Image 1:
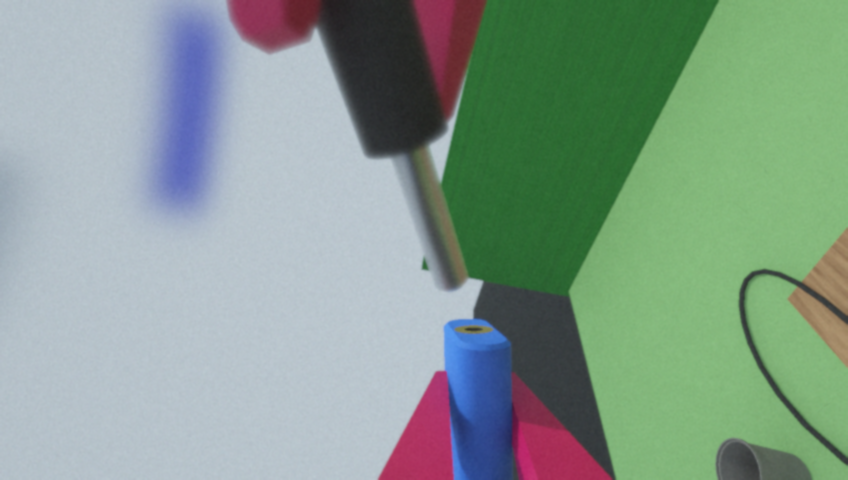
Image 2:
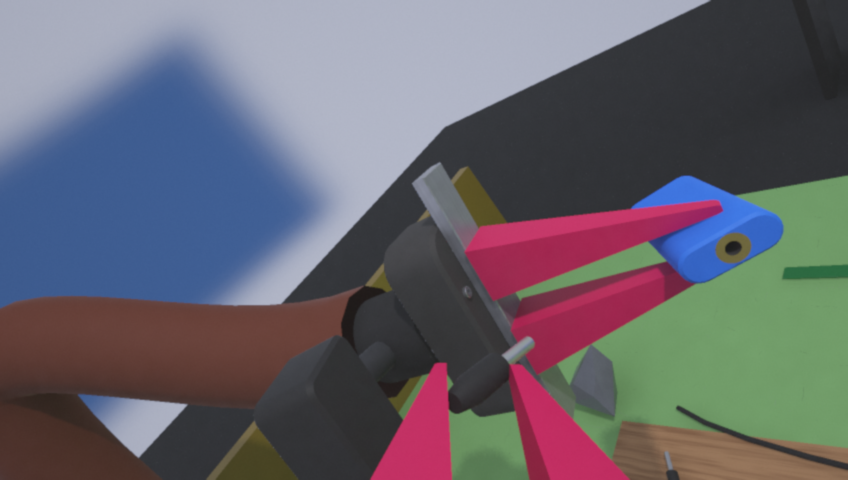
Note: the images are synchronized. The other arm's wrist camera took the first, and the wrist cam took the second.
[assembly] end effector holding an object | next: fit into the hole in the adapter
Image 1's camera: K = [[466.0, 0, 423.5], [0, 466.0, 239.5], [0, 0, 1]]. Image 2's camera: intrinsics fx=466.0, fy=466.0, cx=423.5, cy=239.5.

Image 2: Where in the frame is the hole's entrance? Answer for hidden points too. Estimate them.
(733, 248)

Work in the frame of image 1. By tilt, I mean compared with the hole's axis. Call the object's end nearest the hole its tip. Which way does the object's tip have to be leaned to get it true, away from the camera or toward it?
Toward

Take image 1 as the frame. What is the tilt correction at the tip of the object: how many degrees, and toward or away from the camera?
29° toward the camera

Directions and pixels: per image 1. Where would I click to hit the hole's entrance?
(473, 329)

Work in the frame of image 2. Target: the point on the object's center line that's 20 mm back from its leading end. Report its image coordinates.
(494, 370)

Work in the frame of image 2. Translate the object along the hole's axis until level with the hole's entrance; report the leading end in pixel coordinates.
(526, 312)

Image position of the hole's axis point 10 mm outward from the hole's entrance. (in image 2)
(749, 259)

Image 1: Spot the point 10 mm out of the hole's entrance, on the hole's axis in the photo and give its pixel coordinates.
(472, 291)

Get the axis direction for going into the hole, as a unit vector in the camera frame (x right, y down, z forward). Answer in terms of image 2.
[0.16, -0.30, 0.94]

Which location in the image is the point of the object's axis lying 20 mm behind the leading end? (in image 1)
(399, 120)

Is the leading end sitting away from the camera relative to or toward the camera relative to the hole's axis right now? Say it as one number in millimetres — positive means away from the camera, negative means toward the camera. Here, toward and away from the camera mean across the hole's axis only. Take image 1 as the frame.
-67

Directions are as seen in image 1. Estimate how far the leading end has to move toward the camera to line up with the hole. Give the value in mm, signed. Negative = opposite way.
-67

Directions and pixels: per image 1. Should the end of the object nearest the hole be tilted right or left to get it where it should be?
left

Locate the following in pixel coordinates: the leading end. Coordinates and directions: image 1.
(452, 284)

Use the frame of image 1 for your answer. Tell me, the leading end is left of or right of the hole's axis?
left

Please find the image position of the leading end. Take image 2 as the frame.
(529, 341)

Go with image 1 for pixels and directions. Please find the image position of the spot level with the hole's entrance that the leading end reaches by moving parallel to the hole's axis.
(455, 454)

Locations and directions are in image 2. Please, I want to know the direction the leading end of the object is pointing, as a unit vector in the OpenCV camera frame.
[0.66, -0.24, 0.72]
